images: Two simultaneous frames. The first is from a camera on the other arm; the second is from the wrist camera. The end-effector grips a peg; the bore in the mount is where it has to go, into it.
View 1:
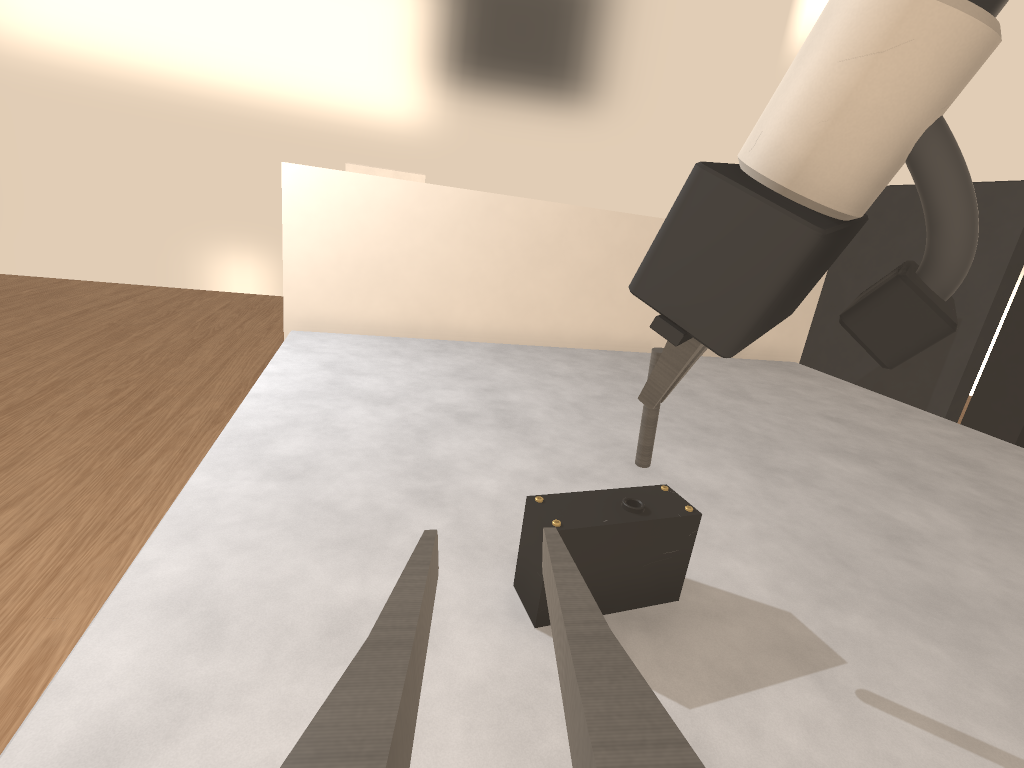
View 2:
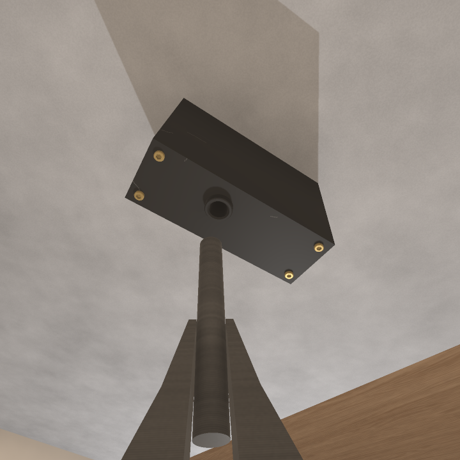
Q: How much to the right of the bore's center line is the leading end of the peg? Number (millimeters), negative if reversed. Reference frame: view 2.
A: 0

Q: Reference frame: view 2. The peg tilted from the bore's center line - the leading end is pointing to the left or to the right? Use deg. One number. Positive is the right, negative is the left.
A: -8

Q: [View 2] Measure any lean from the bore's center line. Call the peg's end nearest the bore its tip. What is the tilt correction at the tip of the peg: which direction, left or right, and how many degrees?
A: Right, 8°
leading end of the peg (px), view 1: (642, 463)
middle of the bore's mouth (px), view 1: (633, 502)
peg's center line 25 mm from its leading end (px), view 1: (648, 424)
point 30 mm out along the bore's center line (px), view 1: (644, 455)
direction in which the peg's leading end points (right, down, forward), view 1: [-0.03, 0.92, 0.40]
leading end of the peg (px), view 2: (210, 245)
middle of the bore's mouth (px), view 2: (218, 210)
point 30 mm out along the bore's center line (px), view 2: (209, 253)
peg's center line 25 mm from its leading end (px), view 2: (211, 294)
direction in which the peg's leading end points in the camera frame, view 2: [-0.04, -0.60, 0.80]
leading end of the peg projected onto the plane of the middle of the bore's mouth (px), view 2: (218, 210)
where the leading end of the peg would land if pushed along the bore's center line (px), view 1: (633, 502)
